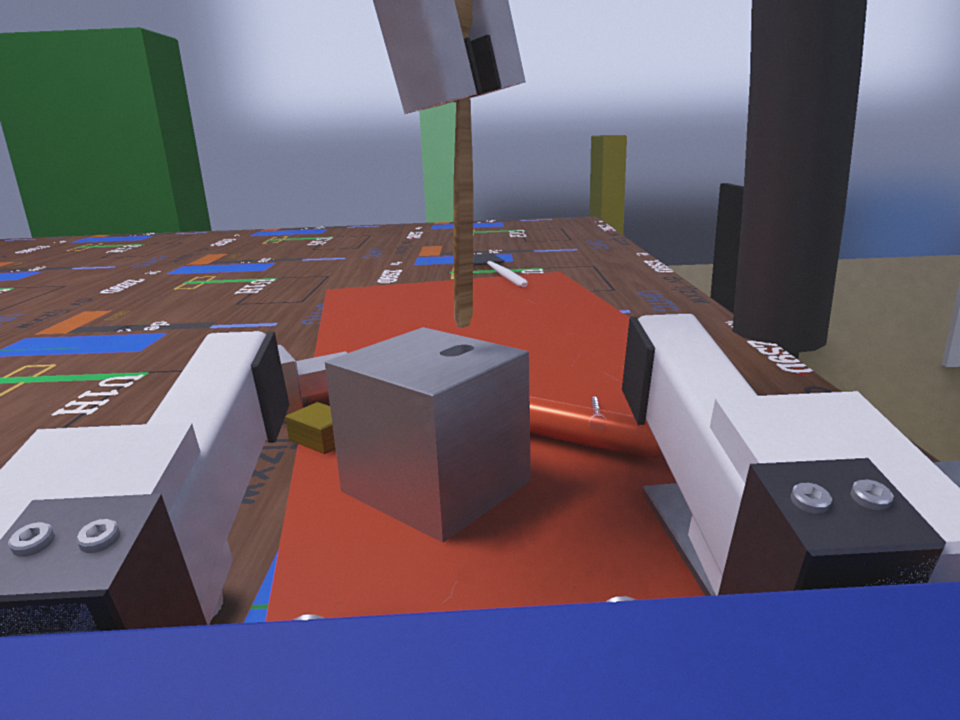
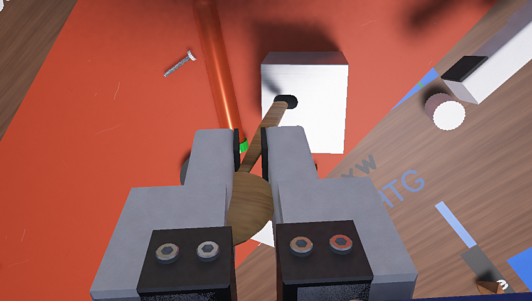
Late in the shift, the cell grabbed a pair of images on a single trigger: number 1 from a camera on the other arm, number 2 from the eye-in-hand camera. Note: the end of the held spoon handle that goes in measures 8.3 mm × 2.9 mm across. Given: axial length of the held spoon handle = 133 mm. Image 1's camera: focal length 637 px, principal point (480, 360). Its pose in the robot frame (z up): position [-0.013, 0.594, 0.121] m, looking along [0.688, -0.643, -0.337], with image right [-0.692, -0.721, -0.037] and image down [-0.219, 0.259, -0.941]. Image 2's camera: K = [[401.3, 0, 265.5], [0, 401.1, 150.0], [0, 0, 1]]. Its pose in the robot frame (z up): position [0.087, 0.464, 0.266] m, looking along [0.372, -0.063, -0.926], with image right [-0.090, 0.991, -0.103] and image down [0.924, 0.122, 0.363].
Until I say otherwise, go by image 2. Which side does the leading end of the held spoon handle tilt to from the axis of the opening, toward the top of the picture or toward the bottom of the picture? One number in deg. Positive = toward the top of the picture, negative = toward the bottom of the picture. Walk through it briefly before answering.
Leading end at (281, 102)
50 mm back along its center line: (264, 132)
If it were straight, that would be at (272, 133)
The difference has a component of 0.1 px toward the bottom of the picture
At about 2.27 px/mm, that's 0.1 / 2.27 = 0.0 mm
Its rear end leans asin(0.0 / 50) = 0° that way
Final answer: 0

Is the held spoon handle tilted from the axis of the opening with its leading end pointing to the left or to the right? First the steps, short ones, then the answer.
Leading end at (281, 102)
50 mm back along its center line: (264, 132)
If it were straight, that would be at (272, 133)
The difference has a component of 8.1 px to the left
At about 2.39 px/mm, that's 8.1 / 2.39 = 3.4 mm
Its rear end leans asin(3.4 / 50) = 4° that way, so its leading end points to the right
Final answer: Right

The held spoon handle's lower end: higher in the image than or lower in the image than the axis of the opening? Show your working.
Leading end at (281, 102), opening at (285, 102)
Gap along the axis ≈ 8.3 mm
Pushed straight in, it lands at (282, 99)
Its miss has a component of 3.0 px toward the top of the picture
Scale that way ≈ 1.77 px/mm
Offset = 3.0 / 1.77 = 1.7 mm
Final answer: Higher

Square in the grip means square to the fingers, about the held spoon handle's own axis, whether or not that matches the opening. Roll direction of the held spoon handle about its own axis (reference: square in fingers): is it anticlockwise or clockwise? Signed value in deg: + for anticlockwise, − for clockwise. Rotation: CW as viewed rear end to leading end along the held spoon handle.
-1
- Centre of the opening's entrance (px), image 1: (457, 350)
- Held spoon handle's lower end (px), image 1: (463, 326)
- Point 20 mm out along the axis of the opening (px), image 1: (454, 293)
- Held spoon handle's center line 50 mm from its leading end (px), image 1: (463, 173)
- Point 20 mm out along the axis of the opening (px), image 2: (283, 112)
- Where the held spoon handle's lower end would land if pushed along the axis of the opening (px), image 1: (464, 349)

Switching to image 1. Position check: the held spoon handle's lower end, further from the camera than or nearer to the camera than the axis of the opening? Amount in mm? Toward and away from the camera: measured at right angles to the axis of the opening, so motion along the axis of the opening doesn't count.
Further, 0.2 mm
